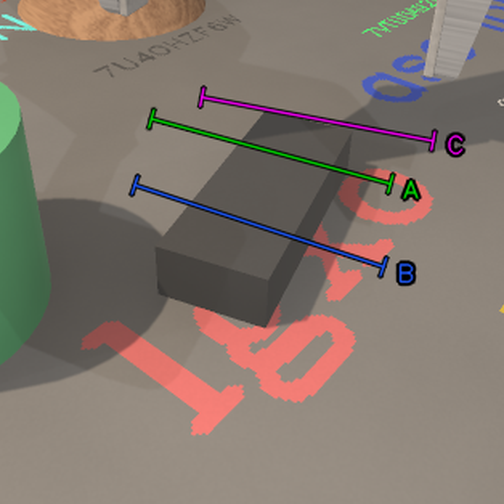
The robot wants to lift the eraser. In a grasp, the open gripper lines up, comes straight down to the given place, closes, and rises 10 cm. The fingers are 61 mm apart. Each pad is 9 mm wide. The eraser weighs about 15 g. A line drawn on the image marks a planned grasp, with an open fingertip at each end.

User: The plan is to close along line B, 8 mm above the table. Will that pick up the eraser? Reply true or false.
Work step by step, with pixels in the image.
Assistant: Open fingertips: (134, 185) and (383, 266)
Way in: clear.
The fingers overlap it by 6 mm from their tips.
Width at the pads: 24 mm
Once gripped, the pads press on it head-on.
Weight: about 15 g
Center of mass: (265, 203), 9 mm horizontally from the middle of where it's gripped
The pads can hold that.
Answer: true
